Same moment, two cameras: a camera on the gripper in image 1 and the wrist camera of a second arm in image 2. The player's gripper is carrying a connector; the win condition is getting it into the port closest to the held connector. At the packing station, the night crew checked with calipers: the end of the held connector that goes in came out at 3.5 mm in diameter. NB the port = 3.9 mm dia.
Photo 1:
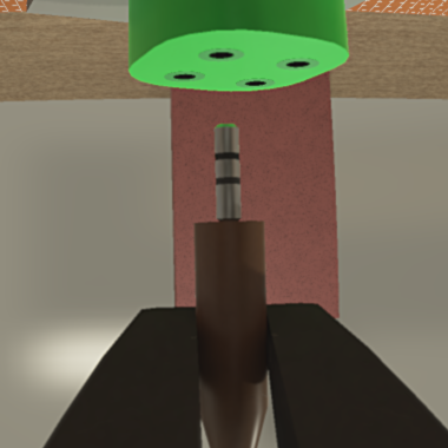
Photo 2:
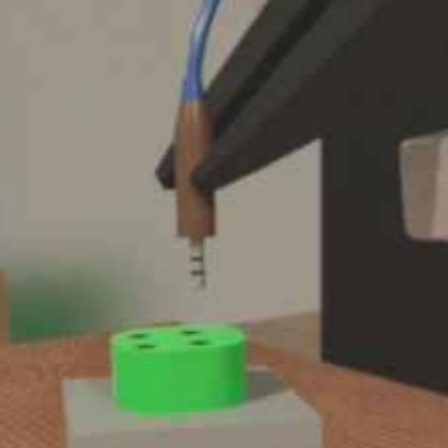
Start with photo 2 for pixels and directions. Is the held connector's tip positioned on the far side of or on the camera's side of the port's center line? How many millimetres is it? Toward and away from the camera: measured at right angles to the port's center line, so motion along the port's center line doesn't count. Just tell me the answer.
far side, 1 mm
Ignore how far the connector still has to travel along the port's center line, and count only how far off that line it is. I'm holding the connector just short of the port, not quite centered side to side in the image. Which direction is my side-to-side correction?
Leftward.
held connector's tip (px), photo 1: (226, 125)
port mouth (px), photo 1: (221, 55)
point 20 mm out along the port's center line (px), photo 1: (225, 186)
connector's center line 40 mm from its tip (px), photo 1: (232, 402)
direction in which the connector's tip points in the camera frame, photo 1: [-0.02, -0.99, 0.11]
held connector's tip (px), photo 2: (198, 289)
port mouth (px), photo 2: (190, 332)
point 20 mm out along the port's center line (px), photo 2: (188, 257)
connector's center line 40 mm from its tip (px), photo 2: (193, 133)
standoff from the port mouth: 11 mm
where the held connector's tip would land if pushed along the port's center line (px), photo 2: (199, 331)
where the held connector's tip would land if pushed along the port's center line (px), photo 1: (223, 49)
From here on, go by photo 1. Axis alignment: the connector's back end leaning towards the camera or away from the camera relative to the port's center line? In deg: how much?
0°
